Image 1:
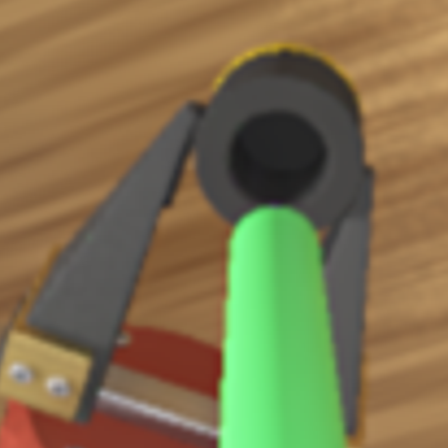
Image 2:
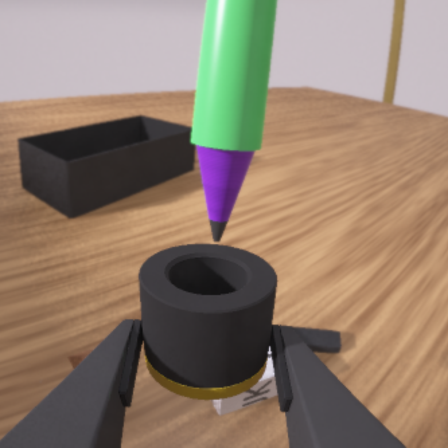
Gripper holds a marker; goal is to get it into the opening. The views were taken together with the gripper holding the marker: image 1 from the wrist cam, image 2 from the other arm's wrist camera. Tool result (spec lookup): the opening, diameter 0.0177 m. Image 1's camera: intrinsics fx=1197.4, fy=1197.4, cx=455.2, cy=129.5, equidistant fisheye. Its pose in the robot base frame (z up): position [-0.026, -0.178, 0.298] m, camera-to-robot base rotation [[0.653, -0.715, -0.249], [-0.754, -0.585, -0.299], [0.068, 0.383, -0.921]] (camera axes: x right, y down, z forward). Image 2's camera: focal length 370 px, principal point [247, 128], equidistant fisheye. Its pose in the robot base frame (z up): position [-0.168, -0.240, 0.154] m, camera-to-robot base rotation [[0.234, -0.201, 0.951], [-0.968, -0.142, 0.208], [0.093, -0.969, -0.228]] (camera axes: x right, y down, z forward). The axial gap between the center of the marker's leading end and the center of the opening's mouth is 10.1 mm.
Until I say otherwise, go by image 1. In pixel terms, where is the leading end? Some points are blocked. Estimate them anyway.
[274, 208]

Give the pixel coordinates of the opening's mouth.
[279, 160]

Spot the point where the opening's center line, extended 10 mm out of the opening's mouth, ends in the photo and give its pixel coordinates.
[276, 178]

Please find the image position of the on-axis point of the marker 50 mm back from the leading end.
[278, 330]

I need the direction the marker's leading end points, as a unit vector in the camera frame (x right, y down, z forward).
[-0.15, -0.26, 0.95]

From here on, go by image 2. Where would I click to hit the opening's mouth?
[208, 271]

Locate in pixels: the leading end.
[216, 241]

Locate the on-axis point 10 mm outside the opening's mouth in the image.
[209, 231]

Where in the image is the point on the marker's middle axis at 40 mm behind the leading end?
[238, 37]

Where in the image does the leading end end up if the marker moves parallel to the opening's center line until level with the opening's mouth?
[214, 283]

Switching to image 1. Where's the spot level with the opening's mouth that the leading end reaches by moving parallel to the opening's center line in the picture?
[277, 188]

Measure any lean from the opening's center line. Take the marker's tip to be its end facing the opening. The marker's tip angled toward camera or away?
away

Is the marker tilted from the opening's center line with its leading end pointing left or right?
Left

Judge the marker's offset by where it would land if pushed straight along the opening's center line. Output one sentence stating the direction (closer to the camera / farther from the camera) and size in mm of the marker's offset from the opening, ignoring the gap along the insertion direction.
The marker is 5.3 mm farther from the camera.

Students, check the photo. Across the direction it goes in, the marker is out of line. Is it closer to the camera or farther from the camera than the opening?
Farther

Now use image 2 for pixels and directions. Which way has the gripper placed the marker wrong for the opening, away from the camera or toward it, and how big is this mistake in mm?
Toward the camera, 5.1 mm.

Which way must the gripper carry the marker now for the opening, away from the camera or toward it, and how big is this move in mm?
Away from the camera, 5.1 mm.

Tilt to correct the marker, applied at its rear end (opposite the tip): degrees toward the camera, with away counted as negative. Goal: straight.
2.7°

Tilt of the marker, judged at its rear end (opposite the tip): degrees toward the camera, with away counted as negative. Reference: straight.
-2.7°
